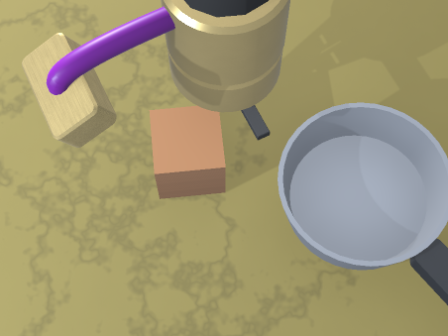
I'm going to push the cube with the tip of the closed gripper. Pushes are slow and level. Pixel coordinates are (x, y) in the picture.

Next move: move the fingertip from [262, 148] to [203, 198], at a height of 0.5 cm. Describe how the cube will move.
It slides, and turns clockwise by about 30° (seen from above).
